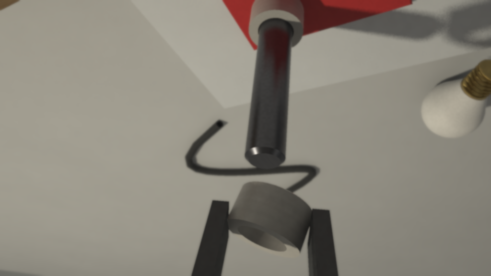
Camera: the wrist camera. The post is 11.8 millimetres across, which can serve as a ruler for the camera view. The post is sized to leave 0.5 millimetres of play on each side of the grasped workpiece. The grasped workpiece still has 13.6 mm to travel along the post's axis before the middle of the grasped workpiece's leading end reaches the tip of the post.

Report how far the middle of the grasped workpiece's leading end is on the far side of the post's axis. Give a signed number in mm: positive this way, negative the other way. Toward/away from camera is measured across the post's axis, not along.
-4.3
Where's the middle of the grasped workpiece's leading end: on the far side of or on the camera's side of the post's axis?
Camera's side
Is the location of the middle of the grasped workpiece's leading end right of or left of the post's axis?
Right
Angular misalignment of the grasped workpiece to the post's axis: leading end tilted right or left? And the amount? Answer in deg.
18° right
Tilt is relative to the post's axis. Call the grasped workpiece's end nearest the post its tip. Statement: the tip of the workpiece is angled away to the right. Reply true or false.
true
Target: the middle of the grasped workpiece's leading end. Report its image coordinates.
(277, 201)
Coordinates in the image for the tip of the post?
(264, 161)
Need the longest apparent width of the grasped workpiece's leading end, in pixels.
77
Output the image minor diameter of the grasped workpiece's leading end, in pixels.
28
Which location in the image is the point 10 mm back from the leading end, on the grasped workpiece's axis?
(262, 237)
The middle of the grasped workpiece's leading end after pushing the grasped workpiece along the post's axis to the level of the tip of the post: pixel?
(280, 155)
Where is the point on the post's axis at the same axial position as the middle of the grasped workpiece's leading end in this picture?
(260, 206)
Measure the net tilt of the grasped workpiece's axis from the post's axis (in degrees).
18
